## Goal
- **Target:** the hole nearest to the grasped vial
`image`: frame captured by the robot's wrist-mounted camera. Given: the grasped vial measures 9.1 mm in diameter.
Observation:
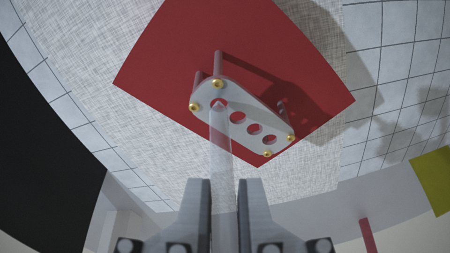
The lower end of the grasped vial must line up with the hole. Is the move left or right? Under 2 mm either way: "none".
none

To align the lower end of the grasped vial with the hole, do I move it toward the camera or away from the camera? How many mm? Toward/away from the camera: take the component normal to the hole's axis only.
Away, 4.0 mm

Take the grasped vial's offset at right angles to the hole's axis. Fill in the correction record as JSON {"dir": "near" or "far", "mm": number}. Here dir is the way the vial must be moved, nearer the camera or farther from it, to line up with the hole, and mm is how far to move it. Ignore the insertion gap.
{"dir": "far", "mm": 4.0}

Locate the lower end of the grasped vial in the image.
(218, 102)

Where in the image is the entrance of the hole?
(219, 105)

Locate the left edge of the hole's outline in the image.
(210, 105)

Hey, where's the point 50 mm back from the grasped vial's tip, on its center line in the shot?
(222, 185)

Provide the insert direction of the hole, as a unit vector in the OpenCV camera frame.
[-0.01, -0.69, 0.73]

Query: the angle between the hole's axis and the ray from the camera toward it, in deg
38°

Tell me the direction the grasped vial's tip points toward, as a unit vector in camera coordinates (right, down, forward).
[-0.05, -0.68, 0.73]

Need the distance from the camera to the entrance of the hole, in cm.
12.3 cm

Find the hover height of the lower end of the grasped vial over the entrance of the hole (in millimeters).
2.7 mm

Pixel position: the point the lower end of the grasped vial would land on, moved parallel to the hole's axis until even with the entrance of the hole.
(218, 99)

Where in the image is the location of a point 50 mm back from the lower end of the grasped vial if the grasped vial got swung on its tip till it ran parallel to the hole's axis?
(216, 185)
